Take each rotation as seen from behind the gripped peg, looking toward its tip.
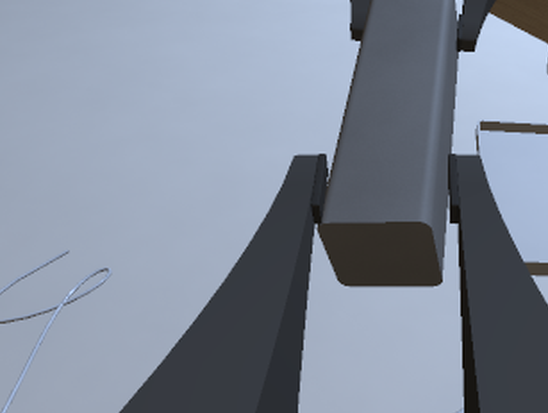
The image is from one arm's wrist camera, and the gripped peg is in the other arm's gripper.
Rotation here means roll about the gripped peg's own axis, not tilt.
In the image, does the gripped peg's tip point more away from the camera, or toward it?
toward

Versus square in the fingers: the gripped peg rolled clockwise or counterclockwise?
clockwise

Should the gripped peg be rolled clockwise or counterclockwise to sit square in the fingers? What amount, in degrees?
11° counterclockwise
